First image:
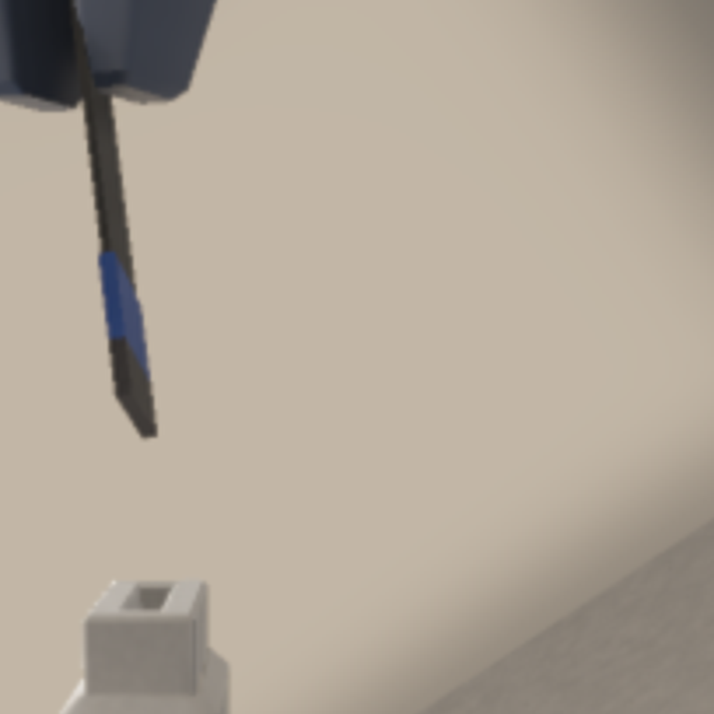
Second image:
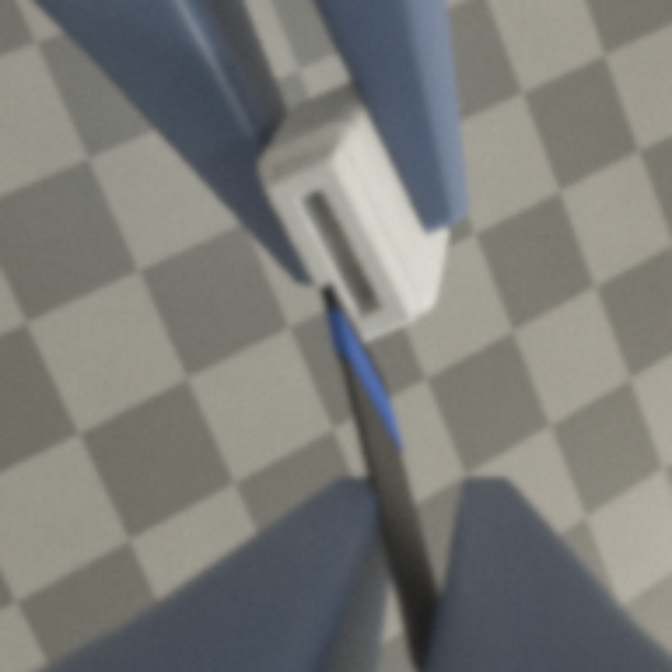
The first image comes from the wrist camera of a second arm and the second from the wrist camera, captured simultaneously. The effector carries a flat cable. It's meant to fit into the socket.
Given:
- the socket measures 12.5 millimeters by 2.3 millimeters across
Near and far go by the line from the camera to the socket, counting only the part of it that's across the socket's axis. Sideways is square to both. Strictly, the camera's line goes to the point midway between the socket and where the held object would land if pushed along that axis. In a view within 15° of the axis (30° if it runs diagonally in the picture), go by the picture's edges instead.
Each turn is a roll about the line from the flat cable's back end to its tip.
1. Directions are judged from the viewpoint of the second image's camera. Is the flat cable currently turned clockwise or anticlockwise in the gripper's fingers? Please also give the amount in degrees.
anticlockwise, 19 deg
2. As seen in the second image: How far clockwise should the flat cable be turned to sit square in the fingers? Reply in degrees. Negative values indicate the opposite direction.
19
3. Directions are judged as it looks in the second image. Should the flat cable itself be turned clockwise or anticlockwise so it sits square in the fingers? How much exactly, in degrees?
clockwise, 19 deg
